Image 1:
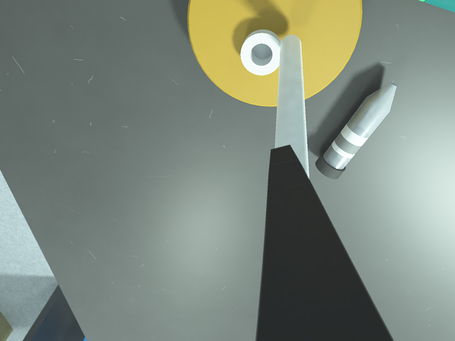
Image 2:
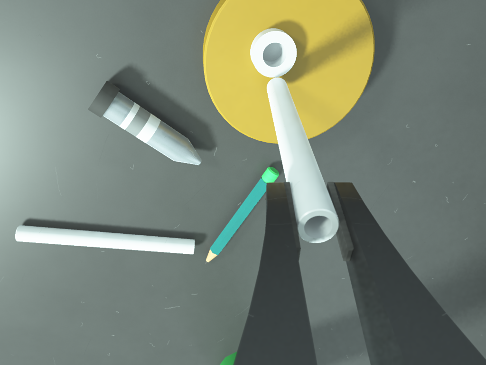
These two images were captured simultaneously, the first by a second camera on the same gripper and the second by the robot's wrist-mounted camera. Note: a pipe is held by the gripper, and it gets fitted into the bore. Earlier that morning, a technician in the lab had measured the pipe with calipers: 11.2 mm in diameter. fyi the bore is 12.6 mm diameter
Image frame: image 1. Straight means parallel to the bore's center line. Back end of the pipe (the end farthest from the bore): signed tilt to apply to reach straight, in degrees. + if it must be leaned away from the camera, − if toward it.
-6°
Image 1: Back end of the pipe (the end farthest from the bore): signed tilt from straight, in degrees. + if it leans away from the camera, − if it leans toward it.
6°
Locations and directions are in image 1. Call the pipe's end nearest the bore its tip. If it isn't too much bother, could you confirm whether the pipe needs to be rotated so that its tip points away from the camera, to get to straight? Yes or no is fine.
Yes
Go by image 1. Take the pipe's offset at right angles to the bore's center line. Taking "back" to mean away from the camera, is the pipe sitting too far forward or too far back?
too far forward
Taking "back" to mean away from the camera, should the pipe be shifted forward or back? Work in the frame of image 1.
back
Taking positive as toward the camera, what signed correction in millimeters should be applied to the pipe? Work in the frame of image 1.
-7.3 mm
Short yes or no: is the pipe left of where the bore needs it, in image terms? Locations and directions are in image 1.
No
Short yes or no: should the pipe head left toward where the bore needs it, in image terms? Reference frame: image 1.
Yes
